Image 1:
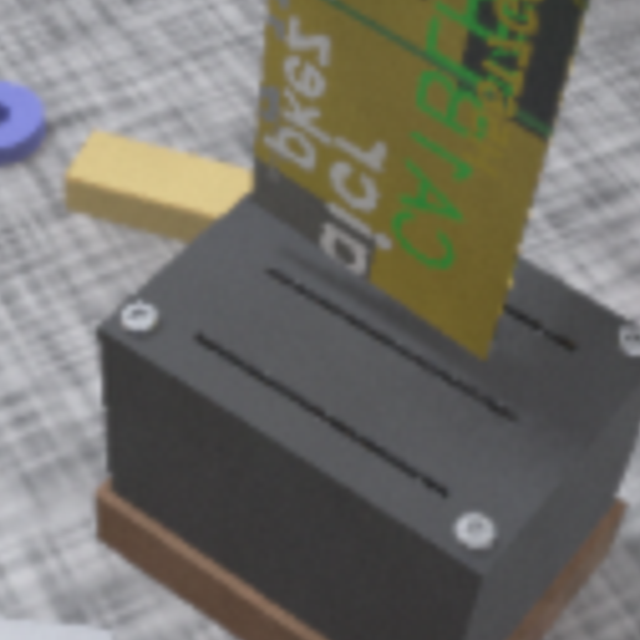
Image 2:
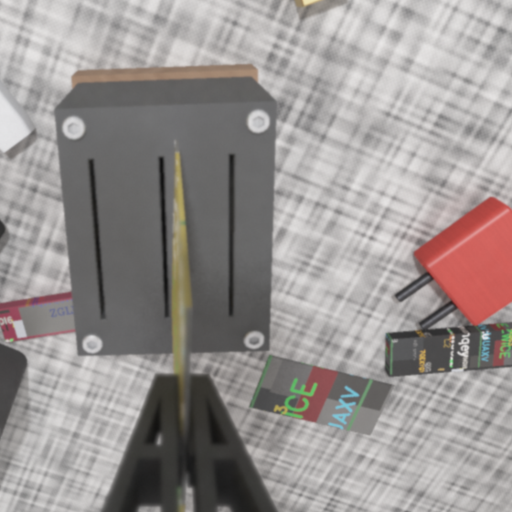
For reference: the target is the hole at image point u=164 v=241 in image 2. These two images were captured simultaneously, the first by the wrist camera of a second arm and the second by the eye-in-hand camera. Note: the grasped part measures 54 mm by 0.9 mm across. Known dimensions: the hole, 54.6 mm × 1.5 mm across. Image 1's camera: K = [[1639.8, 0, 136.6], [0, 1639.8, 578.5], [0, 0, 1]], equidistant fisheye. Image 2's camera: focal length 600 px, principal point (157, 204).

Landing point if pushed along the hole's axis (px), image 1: (362, 308)
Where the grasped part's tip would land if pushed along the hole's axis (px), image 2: (174, 217)
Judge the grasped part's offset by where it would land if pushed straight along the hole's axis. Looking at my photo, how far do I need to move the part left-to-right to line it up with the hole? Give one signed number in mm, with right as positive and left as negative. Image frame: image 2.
-3 mm
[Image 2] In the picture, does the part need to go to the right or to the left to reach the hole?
It needs to go to the left.
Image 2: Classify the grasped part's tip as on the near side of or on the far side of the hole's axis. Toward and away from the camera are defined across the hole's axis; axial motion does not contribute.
Near side
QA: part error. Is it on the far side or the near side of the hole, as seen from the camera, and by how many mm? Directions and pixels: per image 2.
Near side, 8 mm
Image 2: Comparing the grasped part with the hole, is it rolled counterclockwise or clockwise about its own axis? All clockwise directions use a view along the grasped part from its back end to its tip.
Clockwise
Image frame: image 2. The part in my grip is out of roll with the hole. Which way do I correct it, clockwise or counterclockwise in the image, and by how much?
Counterclockwise, by 3°.
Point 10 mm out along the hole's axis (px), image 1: (392, 304)
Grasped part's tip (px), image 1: (365, 277)
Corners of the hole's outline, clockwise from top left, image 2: (158, 160), (163, 159), (169, 315), (164, 315)
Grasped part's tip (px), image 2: (174, 227)
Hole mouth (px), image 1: (387, 340)
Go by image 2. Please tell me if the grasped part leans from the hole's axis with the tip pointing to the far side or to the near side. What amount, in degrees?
Near side, 3 deg
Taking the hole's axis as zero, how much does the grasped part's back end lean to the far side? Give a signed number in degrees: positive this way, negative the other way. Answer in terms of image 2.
3
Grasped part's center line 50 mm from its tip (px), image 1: (402, 72)
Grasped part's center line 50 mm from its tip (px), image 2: (179, 323)
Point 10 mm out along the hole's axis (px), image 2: (164, 254)
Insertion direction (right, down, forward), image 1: [0.03, 0.52, 0.85]
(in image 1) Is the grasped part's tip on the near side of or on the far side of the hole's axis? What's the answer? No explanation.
Far side
